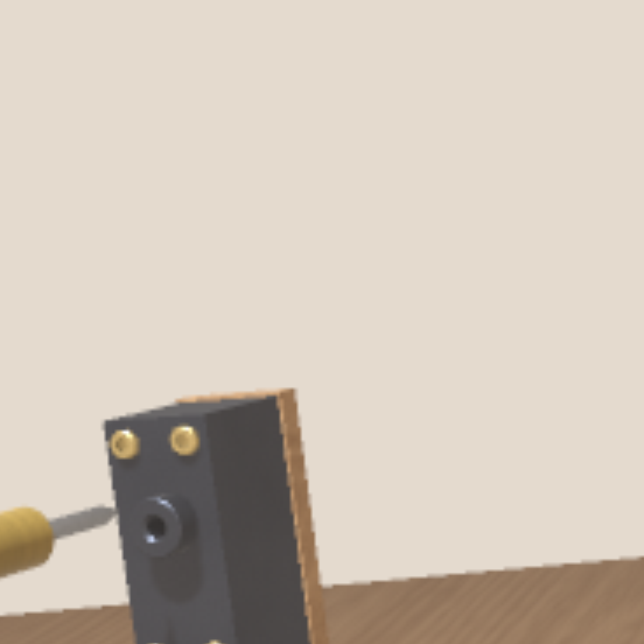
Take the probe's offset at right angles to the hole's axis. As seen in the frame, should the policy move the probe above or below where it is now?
Below
